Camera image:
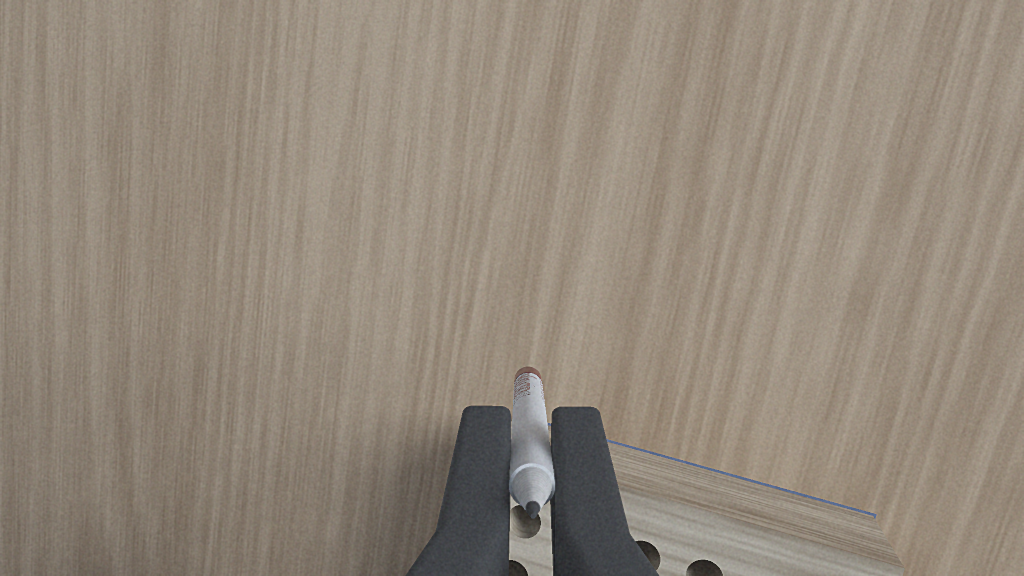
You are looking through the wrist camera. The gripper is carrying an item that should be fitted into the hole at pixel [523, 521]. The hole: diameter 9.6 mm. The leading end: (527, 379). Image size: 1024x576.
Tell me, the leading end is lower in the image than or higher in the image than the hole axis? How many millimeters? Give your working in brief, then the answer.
Leading end at (527, 379), hole at (523, 521)
Gap along the axis ≈ 7.6 mm
Pushed straight in, it lands at (534, 373)
Its miss has a component of 148.6 px toward the top of the picture
Scale that way ≈ 3.61 px/mm
Offset = 148.6 / 3.61 = 41.2 mm
So: Higher, 41.2 mm

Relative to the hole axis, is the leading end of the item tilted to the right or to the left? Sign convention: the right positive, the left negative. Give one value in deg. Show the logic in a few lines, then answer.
Leading end at (527, 379)
50 mm back along its center line: (529, 431)
If it were straight, that would be at (471, 430)
The difference has a component of 56.5 px to the right
At about 5.02 px/mm, that's 56.5 / 5.02 = 11.3 mm
Its tail end leans asin(11.3 / 50) = 13° that way, so its leading end points to the left
So: -13

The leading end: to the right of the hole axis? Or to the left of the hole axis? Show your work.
Leading end at (527, 379), hole at (523, 521)
Gap along the axis ≈ 7.6 mm
Pushed straight in, it lands at (534, 373)
Its miss has a component of 10.0 px to the right
Scale that way ≈ 3.61 px/mm
Offset = 10.0 / 3.61 = 2.8 mm
So: Right
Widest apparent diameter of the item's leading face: 19 px
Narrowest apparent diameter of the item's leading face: 19 px
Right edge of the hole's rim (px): (540, 523)
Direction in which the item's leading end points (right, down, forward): [0.01, -0.08, 1.00]
